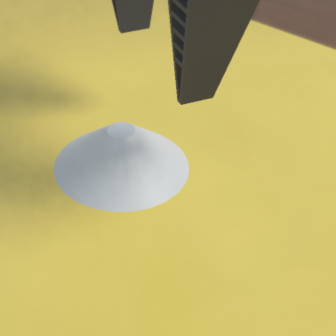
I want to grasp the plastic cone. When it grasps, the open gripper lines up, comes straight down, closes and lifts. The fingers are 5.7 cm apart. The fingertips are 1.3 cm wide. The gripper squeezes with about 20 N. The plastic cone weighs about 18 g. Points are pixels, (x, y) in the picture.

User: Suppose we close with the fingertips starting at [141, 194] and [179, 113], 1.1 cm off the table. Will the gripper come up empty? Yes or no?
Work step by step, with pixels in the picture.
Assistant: Way in: clear.
The fingers overlap it by 0.4 cm from their tips.
They meet a corner or a slope.
That's too steep for friction to hold.
Answer: Yes
